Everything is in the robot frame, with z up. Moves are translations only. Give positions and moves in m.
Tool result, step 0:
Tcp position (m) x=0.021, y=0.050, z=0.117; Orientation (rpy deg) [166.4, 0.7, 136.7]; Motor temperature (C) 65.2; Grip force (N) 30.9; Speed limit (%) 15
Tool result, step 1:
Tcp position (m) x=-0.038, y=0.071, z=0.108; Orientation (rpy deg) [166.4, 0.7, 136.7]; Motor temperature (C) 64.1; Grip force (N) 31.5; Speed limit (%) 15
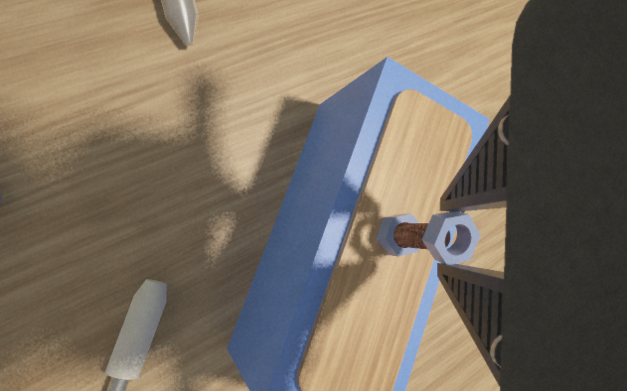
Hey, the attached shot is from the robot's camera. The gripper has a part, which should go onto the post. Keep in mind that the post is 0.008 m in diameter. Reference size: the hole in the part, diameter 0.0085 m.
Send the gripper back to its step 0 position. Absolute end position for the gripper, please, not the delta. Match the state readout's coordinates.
x=0.021, y=0.050, z=0.117

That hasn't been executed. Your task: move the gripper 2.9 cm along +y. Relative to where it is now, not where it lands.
x=0.000, y=0.029, z=0.000
